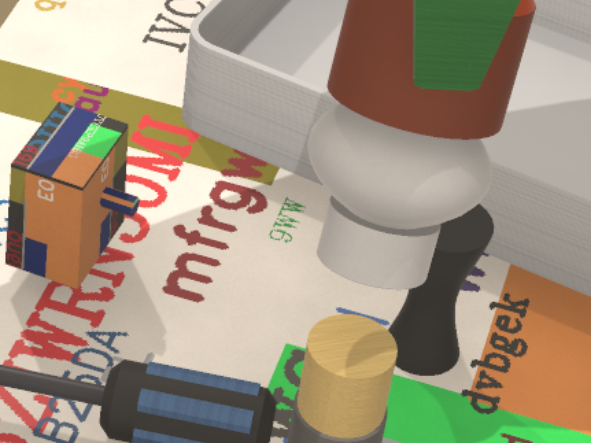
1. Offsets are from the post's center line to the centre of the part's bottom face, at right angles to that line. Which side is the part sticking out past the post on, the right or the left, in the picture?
right
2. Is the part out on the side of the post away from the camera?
Yes
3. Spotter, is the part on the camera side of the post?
No
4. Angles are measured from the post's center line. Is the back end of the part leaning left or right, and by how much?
Right, 4°
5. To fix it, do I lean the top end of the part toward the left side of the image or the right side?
Left side
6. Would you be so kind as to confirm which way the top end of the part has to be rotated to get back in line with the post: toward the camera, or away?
Toward
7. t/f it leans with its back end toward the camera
false
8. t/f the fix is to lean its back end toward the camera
true
